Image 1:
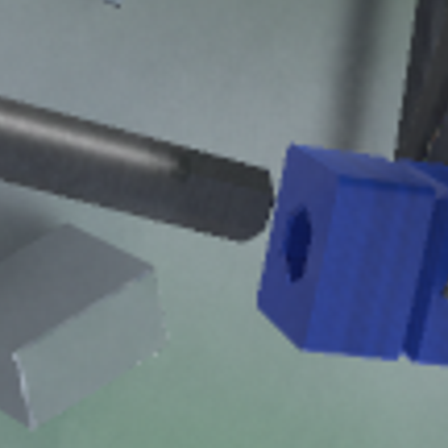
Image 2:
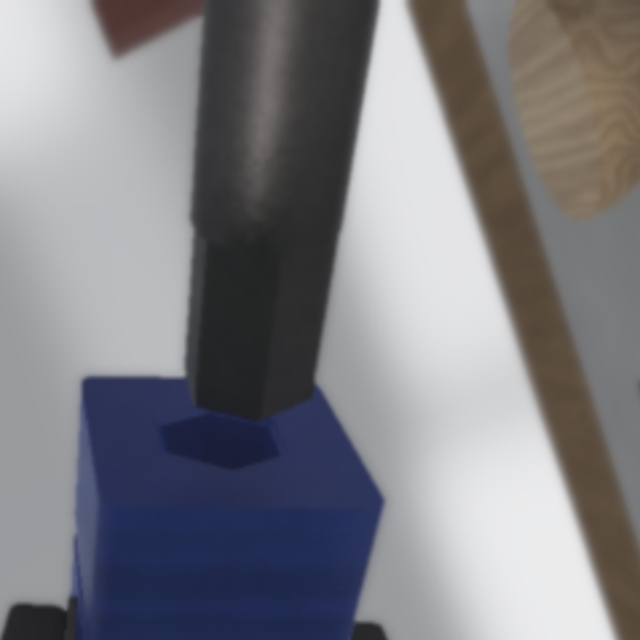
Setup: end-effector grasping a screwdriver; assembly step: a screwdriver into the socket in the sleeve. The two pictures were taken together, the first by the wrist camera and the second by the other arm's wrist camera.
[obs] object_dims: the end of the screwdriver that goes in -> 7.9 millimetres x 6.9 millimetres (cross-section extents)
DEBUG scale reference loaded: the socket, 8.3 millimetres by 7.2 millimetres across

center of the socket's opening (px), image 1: (295, 244)
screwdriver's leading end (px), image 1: (260, 207)
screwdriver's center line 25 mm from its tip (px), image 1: (33, 147)
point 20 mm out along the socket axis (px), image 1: (109, 220)
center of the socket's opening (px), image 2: (220, 435)
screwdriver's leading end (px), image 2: (245, 390)
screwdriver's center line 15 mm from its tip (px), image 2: (277, 117)
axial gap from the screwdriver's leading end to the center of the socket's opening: 0.004 m
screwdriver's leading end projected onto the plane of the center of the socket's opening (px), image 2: (235, 459)
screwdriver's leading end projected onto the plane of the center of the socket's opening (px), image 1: (300, 213)
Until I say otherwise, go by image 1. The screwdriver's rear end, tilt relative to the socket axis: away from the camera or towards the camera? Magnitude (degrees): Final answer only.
towards, 5°
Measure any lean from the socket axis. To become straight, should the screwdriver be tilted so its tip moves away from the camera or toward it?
It should be tilted so its tip moves toward the camera.
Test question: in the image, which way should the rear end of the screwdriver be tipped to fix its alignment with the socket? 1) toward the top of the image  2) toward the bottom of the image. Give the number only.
2
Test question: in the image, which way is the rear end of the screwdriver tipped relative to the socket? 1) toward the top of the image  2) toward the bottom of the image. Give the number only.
1
